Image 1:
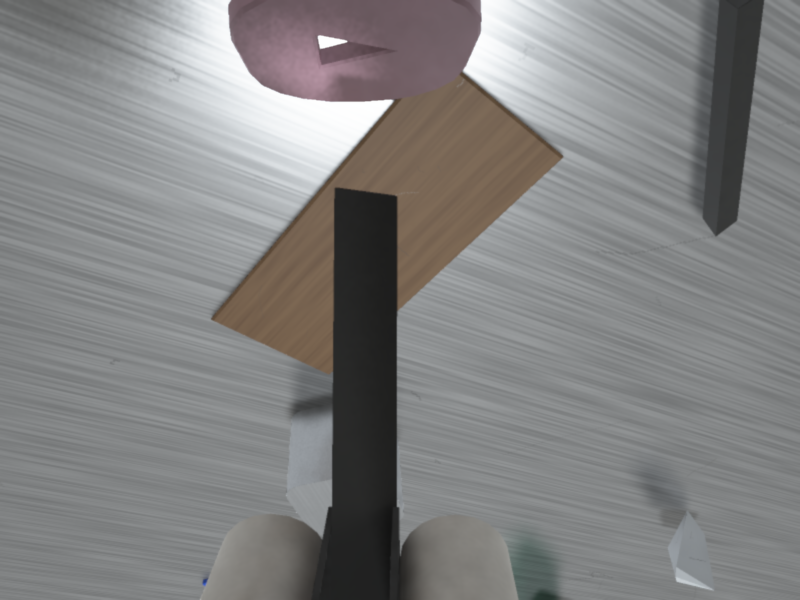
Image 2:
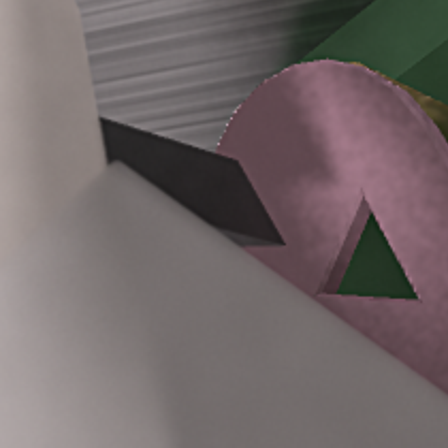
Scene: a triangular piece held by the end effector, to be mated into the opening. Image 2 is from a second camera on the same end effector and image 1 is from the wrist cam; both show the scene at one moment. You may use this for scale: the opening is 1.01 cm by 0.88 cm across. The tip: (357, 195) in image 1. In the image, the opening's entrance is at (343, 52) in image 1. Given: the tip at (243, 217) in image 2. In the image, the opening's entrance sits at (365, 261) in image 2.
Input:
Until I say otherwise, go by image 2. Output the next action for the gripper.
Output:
Tilt the triangular piece's tail end 2° up in the image and 6° away from the camera, pivoting on its tip. Twist it 4° clockwise, as seen from its tail end. Move the triangular piece 0.15 cm toward the camera. Then push it straight in.
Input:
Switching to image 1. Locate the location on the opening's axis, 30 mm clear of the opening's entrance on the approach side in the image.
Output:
(355, 307)
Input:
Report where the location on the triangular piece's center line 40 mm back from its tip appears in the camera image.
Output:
(356, 536)
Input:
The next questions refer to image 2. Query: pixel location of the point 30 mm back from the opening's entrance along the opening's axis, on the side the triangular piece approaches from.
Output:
(155, 190)
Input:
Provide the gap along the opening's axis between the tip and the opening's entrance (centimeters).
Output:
1.66 cm
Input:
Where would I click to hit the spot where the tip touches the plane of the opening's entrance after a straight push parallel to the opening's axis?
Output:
(351, 254)
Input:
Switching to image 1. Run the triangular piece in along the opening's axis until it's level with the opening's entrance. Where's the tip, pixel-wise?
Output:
(351, 55)
